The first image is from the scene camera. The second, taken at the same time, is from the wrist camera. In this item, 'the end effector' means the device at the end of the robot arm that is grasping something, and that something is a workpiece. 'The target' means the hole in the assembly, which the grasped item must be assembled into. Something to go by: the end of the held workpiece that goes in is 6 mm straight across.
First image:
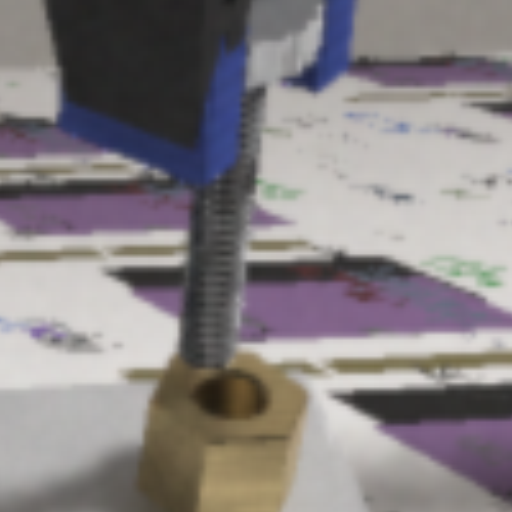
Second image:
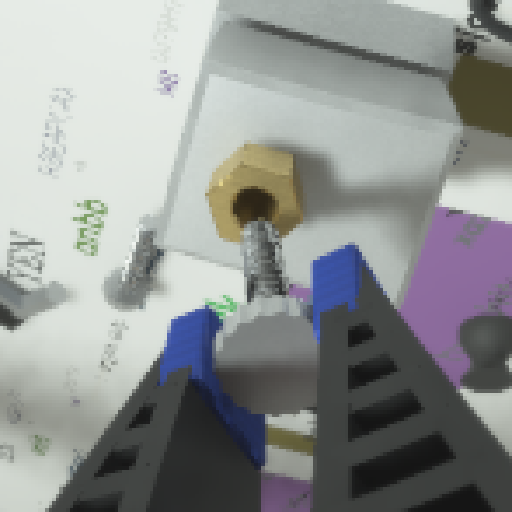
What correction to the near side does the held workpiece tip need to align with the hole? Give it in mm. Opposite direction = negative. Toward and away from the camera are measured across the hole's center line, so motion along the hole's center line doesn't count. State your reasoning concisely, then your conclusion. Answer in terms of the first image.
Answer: The first image: tip at x=206, y=352, hole at x=230, y=393
The second image: tip at x=260, y=235, hole at x=254, y=209
Let g be the gap along the axis, d the offset away from the first image's camera, and s the offset to the right in the first image
s ≈ -2.9 mm
In the first image it looks 3.6 mm out along the axis: 0.8 g + 0.6 d = 3.6
In the second image it looks 4.2 mm out along the axis: 0.4 g + 0.82 d - 0.41 s = 4.2
Solving: g = 2.8 mm, d = 2.3 mm
Final answer: 2.3

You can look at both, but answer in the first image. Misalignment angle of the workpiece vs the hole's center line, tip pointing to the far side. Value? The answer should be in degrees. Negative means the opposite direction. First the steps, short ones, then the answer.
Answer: If it were straight, the workpiece would be seen about 53° from end-on
It's seen about 46° from end-on
Its back end leans 53 - 46 = 7° to the near side, so its tip points to the far side
Final answer: 7

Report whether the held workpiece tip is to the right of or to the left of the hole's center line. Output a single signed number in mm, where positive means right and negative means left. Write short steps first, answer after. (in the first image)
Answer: Tip at x=206, y=352, hole at x=230, y=393
Gap along the axis ≈ 2.8 mm
Pushed straight in, it lands at x=202, y=375
Its miss has a component of 30.2 px left
Scale that way ≈ 10.31 px/mm
Offset = 30.2 / 10.31 = 2.9 mm
Final answer: -2.9

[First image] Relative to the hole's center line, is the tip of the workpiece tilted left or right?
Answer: right

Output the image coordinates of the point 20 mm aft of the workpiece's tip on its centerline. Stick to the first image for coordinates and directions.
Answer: x=222, y=199

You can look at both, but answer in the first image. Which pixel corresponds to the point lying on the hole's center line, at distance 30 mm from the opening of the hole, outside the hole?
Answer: x=272, y=139

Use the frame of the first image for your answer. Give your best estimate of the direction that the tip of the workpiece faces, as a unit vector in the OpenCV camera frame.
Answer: [-0.10, 0.70, 0.71]

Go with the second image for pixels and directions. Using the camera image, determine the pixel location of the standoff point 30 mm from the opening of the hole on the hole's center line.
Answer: x=239, y=296

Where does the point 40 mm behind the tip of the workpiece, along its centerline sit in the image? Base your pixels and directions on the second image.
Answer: x=275, y=346

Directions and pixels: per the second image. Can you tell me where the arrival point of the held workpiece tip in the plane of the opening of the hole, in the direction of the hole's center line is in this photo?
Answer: x=261, y=228
